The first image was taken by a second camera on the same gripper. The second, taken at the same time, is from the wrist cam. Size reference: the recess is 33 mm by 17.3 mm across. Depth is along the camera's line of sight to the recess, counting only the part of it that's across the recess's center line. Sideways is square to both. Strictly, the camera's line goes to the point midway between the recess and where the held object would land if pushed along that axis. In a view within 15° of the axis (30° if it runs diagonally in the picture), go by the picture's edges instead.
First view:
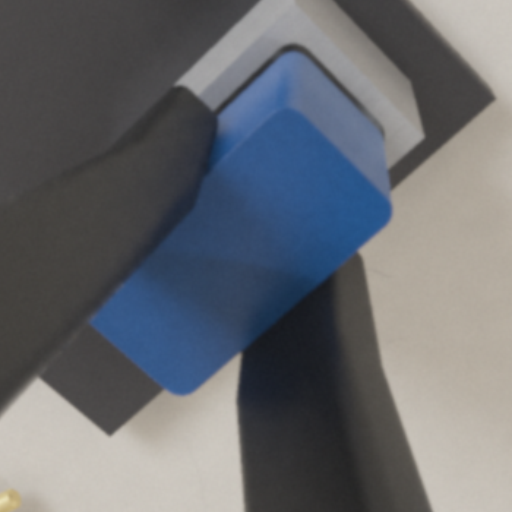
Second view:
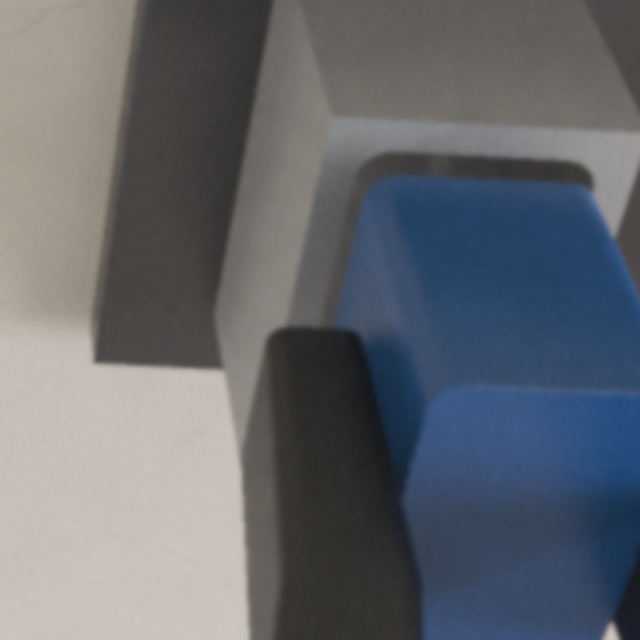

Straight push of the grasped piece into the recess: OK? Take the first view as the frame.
Yes. It's lined up and straight, so push it straight in.
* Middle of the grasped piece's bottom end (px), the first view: [246, 183]
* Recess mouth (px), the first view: [246, 176]
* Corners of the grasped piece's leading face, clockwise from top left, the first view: [104, 223], [294, 43], [391, 143], [202, 311]
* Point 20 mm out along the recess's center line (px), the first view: [235, 241]
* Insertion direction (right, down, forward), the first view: [0.00, -0.39, 0.92]
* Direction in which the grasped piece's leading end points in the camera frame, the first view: [0.01, -0.38, 0.92]
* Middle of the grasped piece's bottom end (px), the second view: [437, 353]
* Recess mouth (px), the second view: [432, 333]
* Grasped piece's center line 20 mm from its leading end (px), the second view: [496, 544]
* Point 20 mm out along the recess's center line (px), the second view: [488, 519]
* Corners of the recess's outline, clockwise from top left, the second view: [360, 149], [603, 161], [495, 495], [282, 484]
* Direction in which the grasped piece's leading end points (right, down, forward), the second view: [0.03, -0.61, 0.79]
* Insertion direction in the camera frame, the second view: [0.04, -0.61, 0.79]
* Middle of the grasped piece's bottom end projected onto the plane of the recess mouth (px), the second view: [431, 333]
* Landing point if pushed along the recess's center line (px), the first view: [247, 177]
